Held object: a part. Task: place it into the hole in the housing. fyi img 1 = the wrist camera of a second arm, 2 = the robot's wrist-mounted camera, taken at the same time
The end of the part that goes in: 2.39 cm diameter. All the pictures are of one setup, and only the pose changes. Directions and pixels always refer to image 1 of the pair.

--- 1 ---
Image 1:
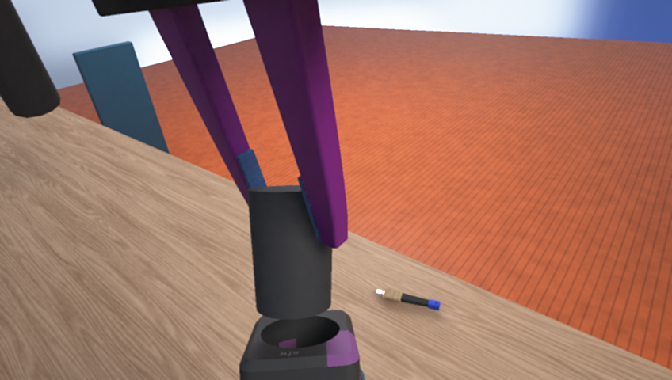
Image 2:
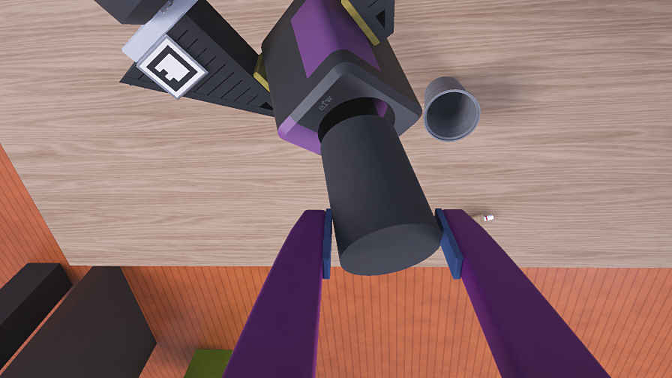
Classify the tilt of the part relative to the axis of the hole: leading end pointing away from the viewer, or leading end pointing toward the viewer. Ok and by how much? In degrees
1° away
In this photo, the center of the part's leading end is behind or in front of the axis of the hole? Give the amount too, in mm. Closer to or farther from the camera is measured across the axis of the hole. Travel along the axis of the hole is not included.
4 mm in front
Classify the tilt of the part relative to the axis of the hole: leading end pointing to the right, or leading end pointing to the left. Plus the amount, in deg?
1° left
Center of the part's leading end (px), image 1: [294, 304]

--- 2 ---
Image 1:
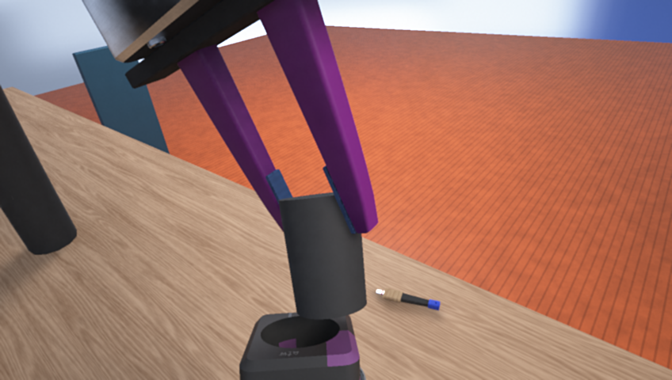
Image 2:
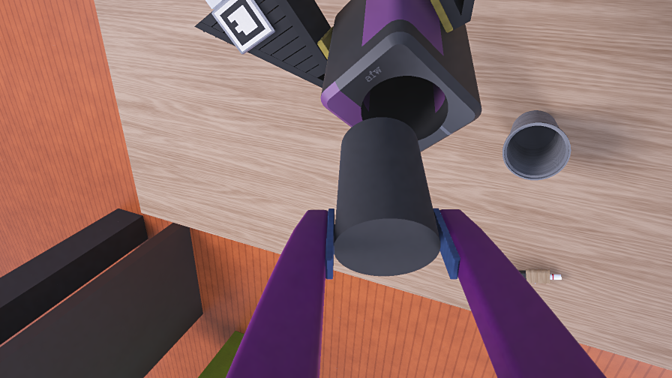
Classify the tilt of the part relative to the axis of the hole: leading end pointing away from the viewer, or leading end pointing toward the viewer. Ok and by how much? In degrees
2° toward
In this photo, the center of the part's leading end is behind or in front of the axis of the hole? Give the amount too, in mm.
1 mm behind
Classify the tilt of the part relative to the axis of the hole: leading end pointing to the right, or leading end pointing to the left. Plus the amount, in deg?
4° right
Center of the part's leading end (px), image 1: [331, 306]

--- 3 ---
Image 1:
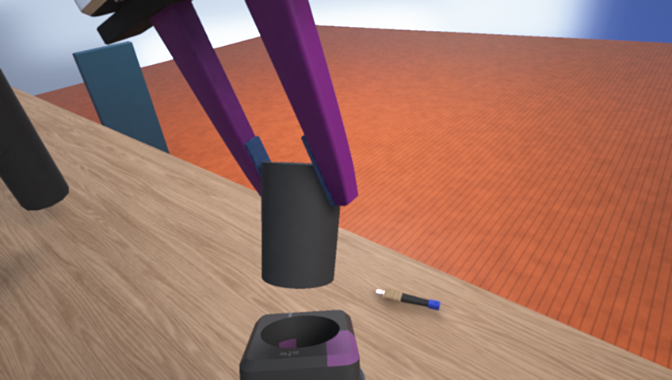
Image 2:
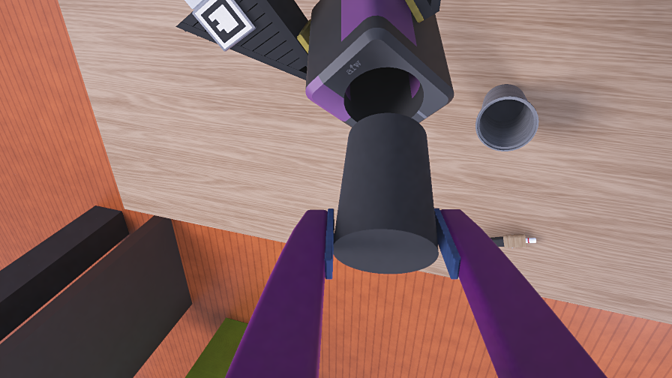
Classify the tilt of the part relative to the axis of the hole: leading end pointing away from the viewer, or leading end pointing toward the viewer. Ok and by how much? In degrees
2° away
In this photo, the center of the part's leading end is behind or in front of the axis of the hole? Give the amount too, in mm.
0 mm
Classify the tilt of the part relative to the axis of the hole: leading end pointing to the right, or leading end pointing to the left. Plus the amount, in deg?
5° left
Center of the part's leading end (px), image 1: [298, 276]

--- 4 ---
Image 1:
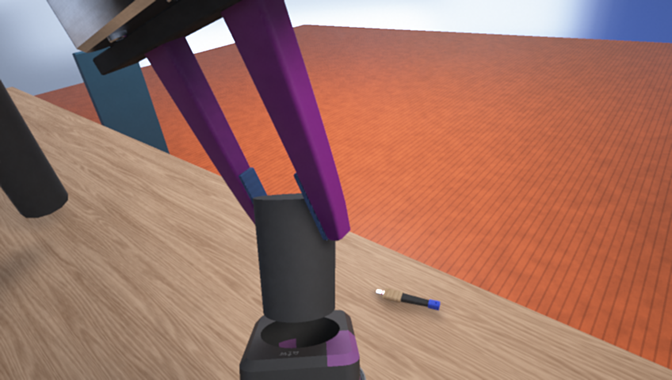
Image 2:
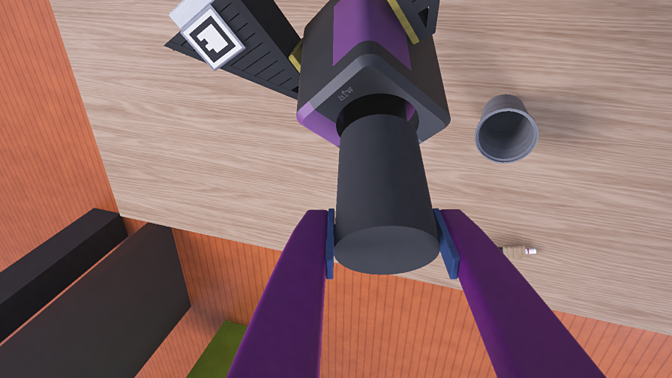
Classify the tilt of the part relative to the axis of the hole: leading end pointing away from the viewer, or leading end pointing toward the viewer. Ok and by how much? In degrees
0°
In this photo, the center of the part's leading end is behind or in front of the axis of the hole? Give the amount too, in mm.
0 mm
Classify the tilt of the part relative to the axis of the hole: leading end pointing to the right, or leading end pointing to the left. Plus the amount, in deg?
0°
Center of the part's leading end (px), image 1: [299, 308]

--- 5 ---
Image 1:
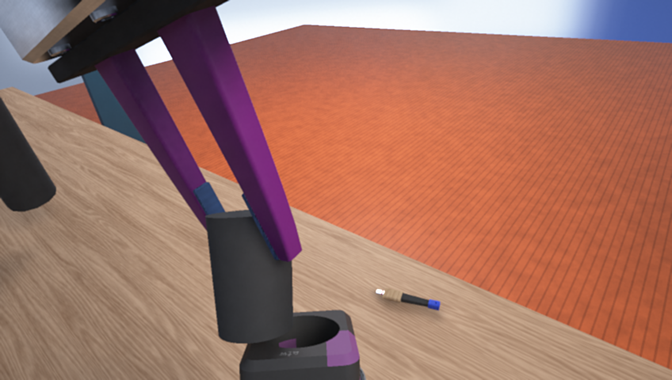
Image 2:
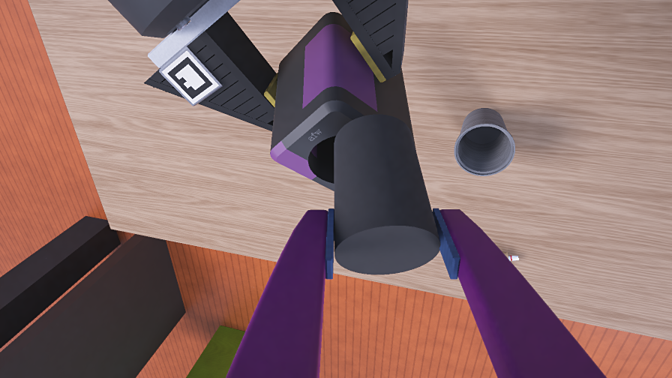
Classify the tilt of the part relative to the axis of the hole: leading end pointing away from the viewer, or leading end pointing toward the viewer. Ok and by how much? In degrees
1° toward
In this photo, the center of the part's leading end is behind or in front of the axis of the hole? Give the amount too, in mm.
1 mm in front
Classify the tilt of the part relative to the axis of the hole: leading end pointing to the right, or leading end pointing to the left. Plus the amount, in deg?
1° right
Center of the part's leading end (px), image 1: [256, 327]
